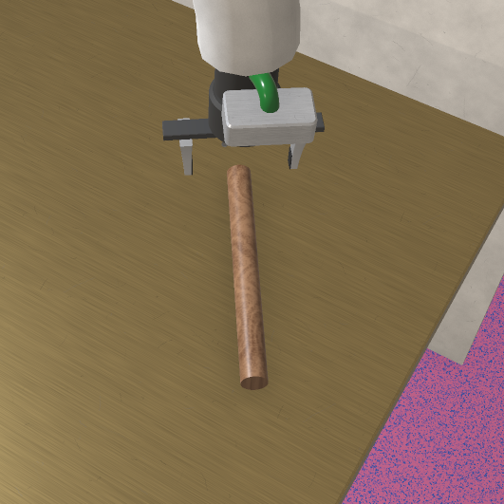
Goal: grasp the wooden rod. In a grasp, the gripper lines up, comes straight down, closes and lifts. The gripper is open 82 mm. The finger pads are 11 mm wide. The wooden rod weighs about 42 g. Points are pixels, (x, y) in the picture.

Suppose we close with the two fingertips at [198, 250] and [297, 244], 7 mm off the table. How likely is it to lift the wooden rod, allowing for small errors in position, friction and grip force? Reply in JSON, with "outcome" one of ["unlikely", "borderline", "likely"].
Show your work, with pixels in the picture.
Way in: clear.
The fingers overlap it by 14 mm from their tips.
Width at the pads: 20 mm
Once gripped, the pads press on it head-on.
Weight: about 42 g
Center of mass: [245, 269], 25 mm horizontally from the middle of where it's gripped
The pads can hold that.
Answer: {"outcome": "likely"}
